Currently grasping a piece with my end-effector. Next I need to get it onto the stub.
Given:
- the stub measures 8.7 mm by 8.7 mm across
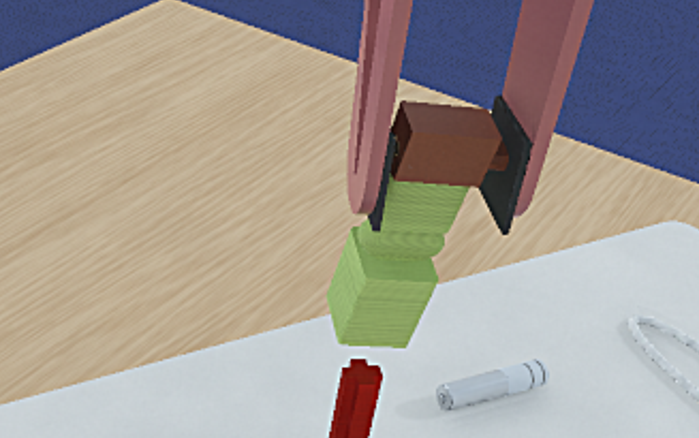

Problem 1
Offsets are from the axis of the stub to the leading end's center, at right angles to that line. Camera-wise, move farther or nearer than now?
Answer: Nearer
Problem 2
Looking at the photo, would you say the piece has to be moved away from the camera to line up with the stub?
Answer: No
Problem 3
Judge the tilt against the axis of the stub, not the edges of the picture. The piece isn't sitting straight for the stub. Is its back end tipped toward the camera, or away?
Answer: Toward
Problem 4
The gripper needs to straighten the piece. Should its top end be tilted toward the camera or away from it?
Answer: away
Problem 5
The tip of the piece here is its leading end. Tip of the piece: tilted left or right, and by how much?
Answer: Left by 8°
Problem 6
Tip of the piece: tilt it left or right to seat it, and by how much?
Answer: Right by 8°
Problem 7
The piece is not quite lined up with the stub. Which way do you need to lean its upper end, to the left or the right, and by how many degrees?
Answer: To the left, 8°
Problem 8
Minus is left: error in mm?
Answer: -1.7 mm
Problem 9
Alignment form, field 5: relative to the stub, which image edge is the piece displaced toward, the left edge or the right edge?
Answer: Left edge
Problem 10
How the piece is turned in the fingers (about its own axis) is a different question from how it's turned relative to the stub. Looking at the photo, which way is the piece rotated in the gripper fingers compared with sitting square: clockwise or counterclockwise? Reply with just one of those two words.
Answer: counterclockwise
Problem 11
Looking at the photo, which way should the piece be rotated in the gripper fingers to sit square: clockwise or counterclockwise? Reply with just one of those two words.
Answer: clockwise
